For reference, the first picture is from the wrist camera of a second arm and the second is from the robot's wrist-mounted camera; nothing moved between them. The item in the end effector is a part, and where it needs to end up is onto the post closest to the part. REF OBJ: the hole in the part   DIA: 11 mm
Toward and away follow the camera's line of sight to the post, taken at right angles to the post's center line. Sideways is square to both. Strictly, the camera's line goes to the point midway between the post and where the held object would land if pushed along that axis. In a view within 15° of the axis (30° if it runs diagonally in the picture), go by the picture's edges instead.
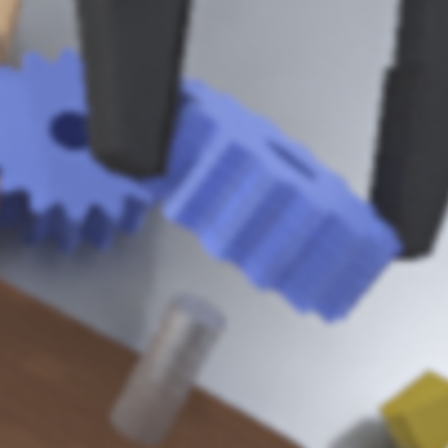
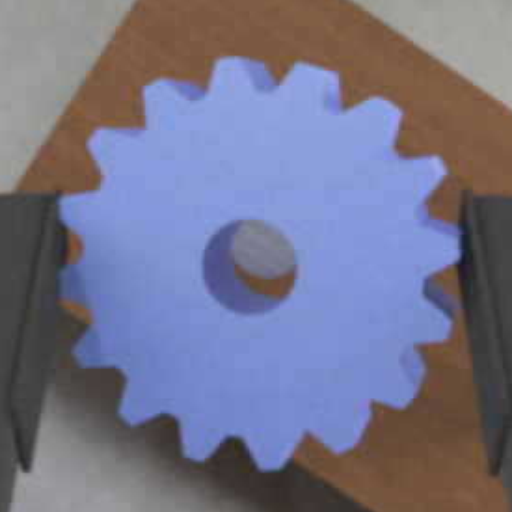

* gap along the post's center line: 16 mm
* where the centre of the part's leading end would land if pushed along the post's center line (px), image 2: [273, 243]
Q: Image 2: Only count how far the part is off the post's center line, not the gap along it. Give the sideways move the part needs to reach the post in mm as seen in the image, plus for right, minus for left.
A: -1 mm
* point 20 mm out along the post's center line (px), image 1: [251, 214]
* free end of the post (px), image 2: [267, 239]
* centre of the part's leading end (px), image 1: [235, 232]
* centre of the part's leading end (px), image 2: [274, 254]
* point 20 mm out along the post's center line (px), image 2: [268, 253]
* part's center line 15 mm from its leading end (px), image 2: [250, 266]
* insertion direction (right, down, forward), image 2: [0.01, -0.13, 0.99]
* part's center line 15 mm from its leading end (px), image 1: [288, 163]
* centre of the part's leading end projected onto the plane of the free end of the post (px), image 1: [195, 307]
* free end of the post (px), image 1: [200, 310]
